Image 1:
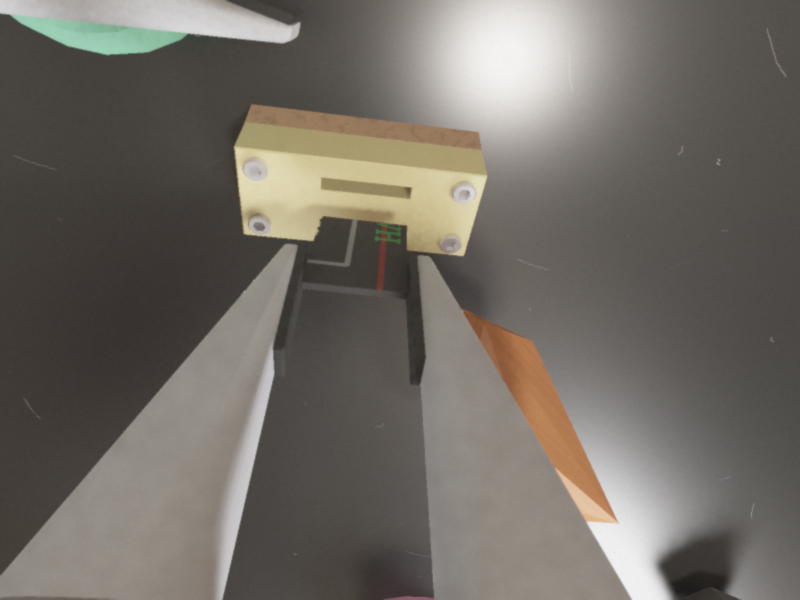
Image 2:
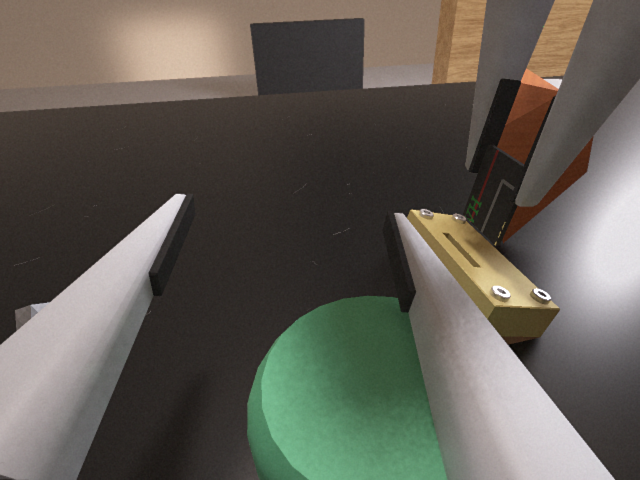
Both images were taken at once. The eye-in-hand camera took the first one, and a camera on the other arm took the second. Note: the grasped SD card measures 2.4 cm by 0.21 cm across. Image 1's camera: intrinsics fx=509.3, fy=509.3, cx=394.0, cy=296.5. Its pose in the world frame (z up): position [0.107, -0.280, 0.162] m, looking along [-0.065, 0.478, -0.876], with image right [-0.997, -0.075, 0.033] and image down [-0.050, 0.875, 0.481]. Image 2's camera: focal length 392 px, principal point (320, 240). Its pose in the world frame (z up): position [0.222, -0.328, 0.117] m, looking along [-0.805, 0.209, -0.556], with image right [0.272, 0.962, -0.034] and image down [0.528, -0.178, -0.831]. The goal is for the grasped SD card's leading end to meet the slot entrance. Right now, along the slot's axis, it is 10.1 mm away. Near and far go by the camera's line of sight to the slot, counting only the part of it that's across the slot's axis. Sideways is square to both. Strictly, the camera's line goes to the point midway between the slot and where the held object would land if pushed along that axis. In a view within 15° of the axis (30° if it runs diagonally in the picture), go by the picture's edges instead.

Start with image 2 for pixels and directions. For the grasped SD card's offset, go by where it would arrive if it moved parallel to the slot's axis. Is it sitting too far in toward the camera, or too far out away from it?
Too far out away from it

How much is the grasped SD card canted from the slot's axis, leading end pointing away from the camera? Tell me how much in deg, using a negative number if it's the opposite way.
8

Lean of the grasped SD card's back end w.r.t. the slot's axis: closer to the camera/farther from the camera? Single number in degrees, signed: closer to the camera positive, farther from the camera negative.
8

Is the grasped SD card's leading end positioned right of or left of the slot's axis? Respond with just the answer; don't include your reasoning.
right

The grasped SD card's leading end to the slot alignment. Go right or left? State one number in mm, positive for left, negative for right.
3.2

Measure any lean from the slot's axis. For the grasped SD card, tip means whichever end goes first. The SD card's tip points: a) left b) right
b

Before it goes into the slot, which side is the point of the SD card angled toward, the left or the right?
It's angled toward the right.
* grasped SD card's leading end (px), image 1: (363, 223)
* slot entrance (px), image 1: (366, 188)
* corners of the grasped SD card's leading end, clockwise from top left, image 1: (320, 215), (407, 224), (406, 231), (320, 221)
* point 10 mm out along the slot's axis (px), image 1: (364, 209)
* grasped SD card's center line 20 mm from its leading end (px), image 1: (358, 262)
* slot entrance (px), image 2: (460, 248)
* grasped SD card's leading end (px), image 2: (480, 229)
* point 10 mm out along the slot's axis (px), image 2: (471, 228)
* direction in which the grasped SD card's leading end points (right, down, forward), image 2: [-0.11, 0.82, 0.56]
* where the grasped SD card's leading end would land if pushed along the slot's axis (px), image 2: (469, 249)
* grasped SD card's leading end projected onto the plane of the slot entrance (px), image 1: (365, 202)

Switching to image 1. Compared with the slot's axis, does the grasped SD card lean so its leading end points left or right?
right
